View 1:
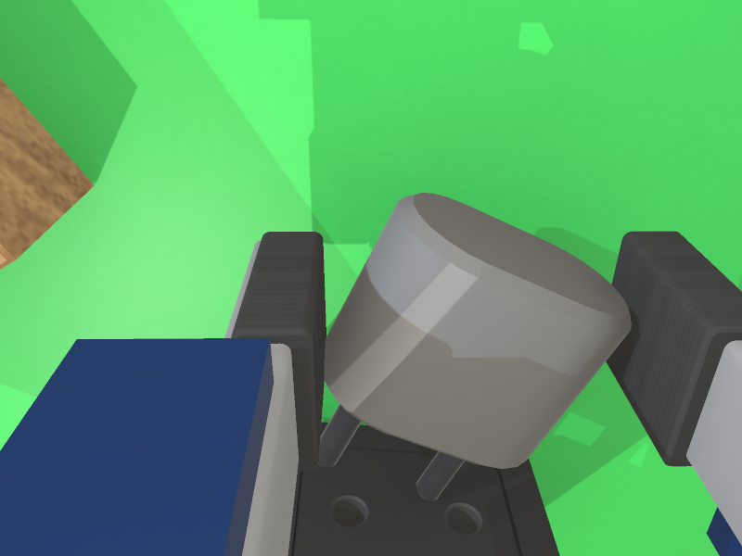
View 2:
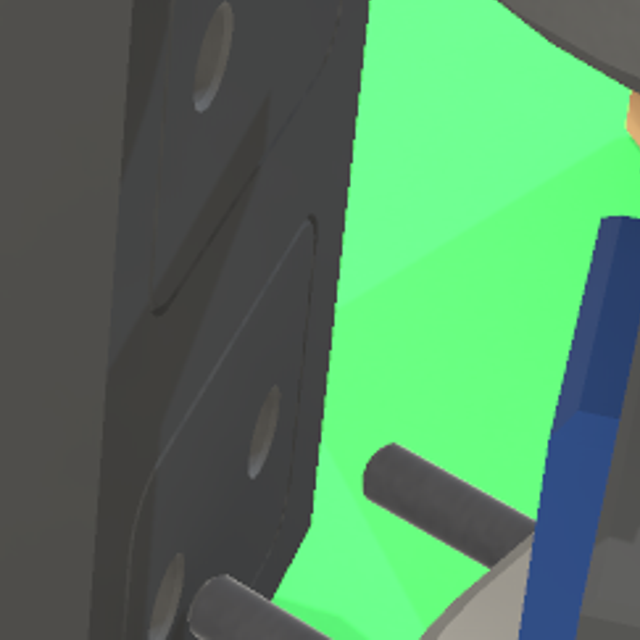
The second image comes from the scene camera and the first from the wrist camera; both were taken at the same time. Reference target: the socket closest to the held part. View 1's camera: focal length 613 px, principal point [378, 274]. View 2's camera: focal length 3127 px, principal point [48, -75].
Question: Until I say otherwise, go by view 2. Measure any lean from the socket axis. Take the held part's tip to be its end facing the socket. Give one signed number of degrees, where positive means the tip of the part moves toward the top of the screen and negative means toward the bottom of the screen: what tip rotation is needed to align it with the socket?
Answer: -13
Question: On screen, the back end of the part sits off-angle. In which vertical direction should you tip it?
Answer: Up
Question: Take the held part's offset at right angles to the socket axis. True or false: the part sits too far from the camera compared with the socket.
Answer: True
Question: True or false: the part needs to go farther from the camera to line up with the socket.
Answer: False
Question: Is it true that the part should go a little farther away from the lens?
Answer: No
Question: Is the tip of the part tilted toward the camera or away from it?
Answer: away
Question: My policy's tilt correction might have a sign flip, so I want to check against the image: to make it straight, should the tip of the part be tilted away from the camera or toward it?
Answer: The tip should be tilted toward the camera.
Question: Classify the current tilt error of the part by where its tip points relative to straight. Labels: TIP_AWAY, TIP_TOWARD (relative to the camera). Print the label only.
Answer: TIP_AWAY
